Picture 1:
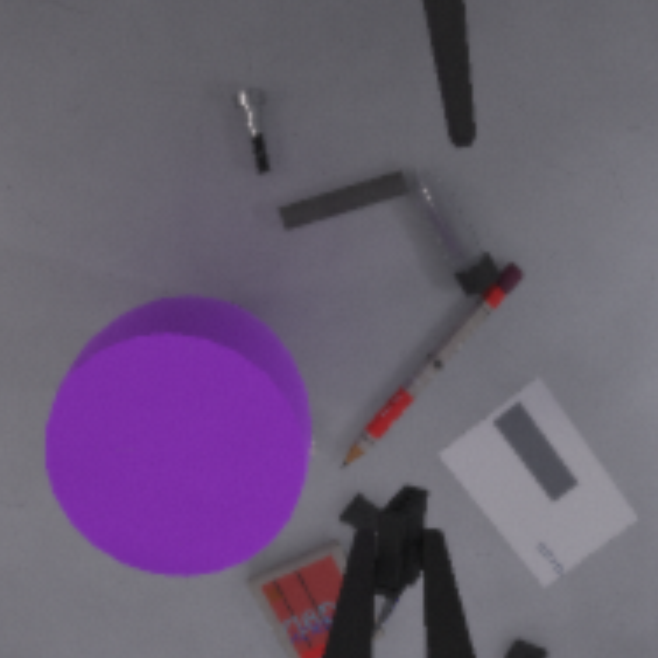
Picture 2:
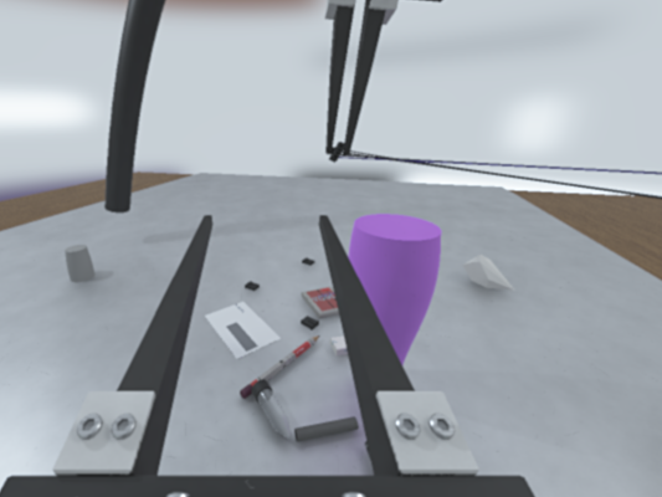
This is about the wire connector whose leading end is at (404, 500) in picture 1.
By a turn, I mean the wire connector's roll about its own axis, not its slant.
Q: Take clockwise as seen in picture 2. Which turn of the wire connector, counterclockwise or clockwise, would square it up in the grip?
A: Counterclockwise
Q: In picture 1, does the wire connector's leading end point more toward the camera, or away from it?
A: Toward
